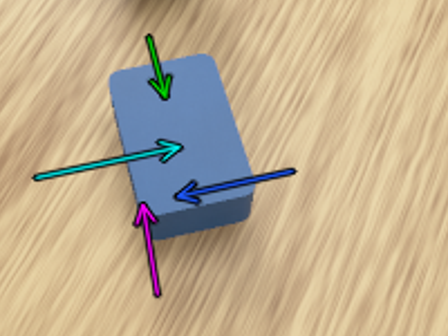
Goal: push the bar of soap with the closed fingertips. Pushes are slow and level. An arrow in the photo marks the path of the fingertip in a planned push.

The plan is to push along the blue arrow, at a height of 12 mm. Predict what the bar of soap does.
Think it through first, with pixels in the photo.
The push goes from [292, 171] to [178, 196].
In the photo, it goes mostly left.
The center of mass is at [179, 145].
The push's line passes below the center of mass.
Pushing left, below the center of mass, turns it clockwise.
Answer: It slides, and turns clockwise by about 45° (seen from above).
